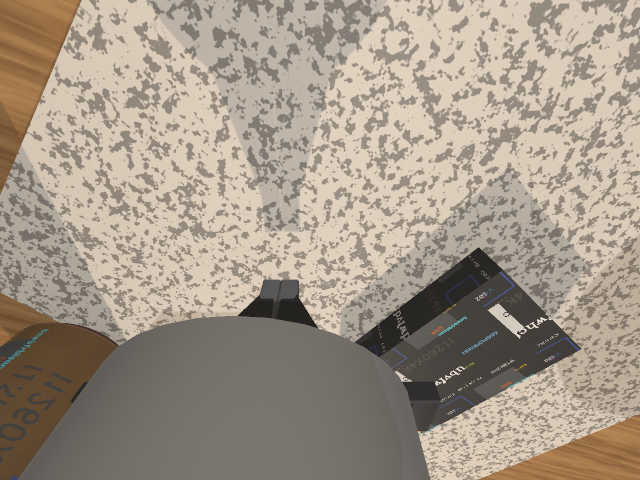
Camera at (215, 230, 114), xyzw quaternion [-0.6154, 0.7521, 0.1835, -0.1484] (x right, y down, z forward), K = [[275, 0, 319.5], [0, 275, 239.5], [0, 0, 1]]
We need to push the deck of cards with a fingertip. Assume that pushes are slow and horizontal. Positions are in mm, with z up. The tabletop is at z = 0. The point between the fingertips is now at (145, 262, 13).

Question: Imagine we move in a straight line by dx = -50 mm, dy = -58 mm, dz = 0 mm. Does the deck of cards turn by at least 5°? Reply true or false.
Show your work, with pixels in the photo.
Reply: The push goes from (281, 286) to (417, 345).
In the photo, it goes mostly right.
The center of mass is at (447, 352). Projected to the push's height, it's at (450, 358).
The push's line passes through the center of mass.
Pushing right, through the center of mass, slides it with almost no turn.
Answer: false
